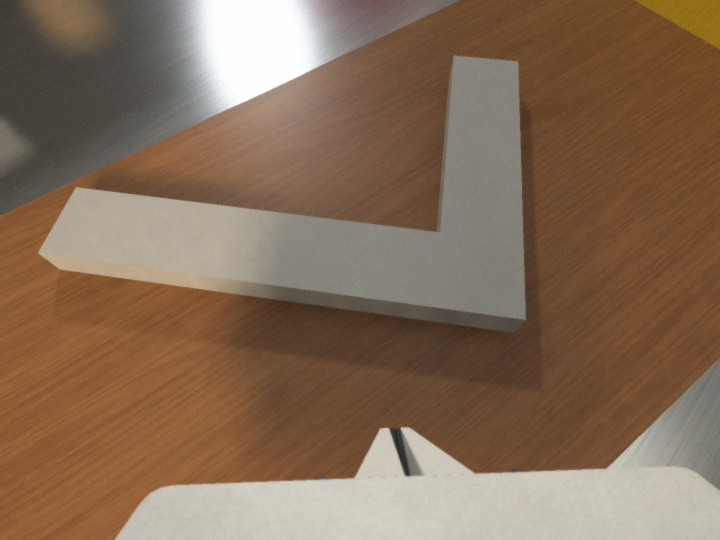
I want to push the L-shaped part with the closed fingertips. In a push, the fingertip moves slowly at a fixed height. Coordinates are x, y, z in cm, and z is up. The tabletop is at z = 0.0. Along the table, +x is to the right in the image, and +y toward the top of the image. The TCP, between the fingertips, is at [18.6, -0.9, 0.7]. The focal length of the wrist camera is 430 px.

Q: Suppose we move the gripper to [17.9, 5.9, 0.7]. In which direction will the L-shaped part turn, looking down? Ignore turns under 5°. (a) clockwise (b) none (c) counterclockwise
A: b

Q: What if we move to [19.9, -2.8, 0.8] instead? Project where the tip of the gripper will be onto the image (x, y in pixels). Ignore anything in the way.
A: [447, 512]

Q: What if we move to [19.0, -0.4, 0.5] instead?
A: [408, 422]

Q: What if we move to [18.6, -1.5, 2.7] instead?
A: [401, 455]

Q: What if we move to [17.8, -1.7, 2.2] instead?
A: [369, 463]
